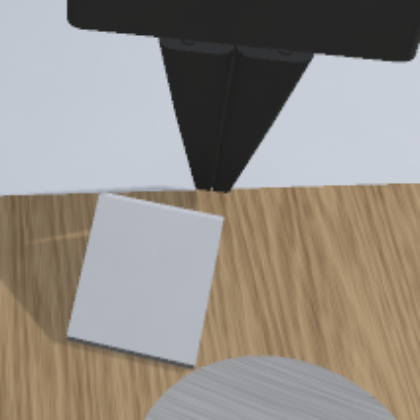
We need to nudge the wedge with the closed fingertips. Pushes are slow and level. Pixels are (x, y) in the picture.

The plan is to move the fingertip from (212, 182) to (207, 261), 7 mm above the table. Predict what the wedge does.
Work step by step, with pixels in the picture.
In the picture, it goes mostly down.
The center of mass is at (148, 270).
The push's line passes right of the center of mass.
Pushing down, right of the center of mass, turns it clockwise.
Answer: It slides, and turns clockwise by about 20° (seen from above).
